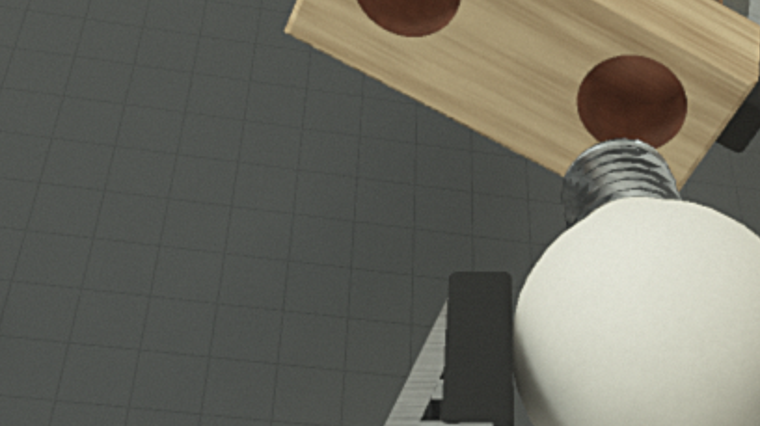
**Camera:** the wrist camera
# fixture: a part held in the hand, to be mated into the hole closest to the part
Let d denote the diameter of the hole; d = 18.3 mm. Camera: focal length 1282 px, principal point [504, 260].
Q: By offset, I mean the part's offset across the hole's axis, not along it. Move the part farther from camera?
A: Yes

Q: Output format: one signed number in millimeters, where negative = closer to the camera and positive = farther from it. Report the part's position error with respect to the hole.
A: -1.9

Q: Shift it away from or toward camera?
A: Away

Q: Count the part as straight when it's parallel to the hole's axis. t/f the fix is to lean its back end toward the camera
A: false

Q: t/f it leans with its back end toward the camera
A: true

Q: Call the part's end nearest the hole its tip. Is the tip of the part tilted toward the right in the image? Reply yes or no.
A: no

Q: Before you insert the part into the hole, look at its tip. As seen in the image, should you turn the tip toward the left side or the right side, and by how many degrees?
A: The right side, 13.7 degrees
